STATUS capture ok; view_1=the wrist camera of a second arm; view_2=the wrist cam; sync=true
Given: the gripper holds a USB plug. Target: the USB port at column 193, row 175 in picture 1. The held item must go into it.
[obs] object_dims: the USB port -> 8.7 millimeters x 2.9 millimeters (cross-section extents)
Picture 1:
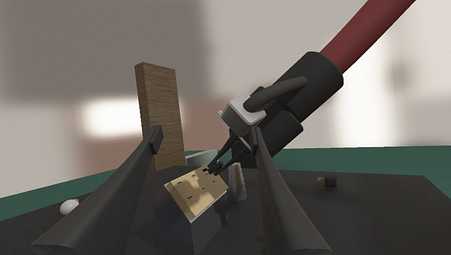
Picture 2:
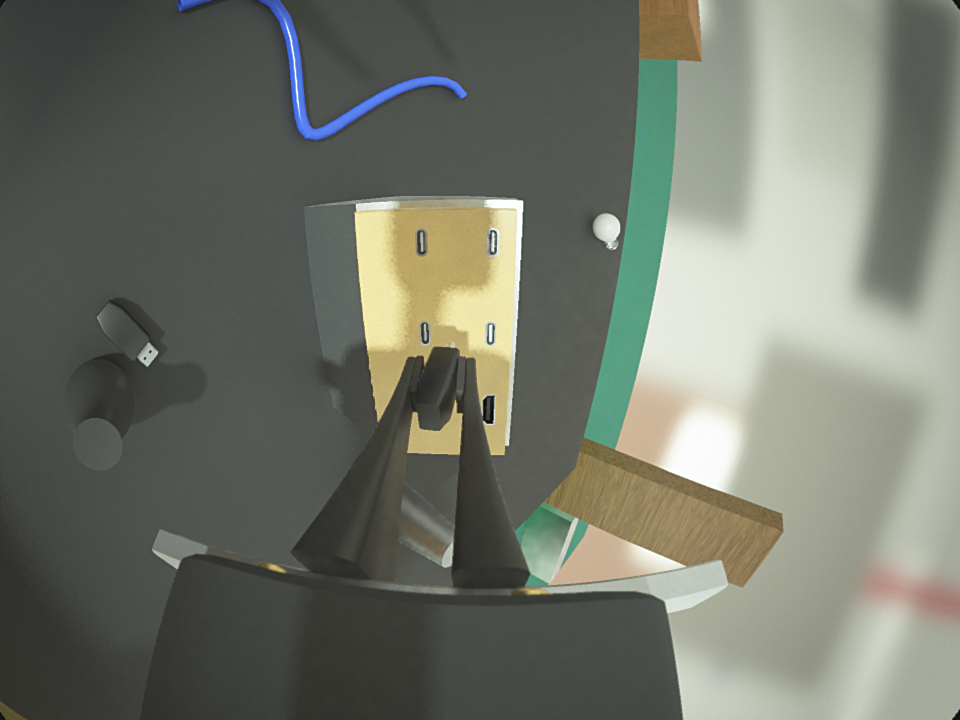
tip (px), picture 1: (206, 174)
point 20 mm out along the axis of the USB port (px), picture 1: (201, 168)
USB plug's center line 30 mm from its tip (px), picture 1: (222, 162)
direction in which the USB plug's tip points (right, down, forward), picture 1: [-0.75, 0.60, 0.28]
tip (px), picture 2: (451, 351)
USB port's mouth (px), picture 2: (490, 334)
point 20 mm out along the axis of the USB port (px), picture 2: (492, 358)
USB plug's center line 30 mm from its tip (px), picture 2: (429, 416)
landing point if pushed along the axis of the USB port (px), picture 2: (455, 323)
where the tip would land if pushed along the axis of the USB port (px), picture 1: (197, 183)

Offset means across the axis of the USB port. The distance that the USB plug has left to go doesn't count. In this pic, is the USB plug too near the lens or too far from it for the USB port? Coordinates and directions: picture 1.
Too near

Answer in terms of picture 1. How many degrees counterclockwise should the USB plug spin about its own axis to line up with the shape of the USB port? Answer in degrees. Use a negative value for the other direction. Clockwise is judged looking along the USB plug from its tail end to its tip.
0

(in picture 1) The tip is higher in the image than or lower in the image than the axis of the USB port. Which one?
lower

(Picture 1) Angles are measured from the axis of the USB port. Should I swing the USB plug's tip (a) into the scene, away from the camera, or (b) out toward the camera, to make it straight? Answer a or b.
a

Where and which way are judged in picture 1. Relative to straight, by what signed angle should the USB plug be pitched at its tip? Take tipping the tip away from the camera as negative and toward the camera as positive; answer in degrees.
-5°

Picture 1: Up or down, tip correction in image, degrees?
Down 7°

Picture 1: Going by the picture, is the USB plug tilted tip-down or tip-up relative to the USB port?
tip-up

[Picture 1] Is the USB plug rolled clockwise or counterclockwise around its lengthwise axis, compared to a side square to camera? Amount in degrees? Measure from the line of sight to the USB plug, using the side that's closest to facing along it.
Can't tell exactly from this view: probably between 31° clockwise and 37° counterclockwise. I'd look again from closer, or from another side.
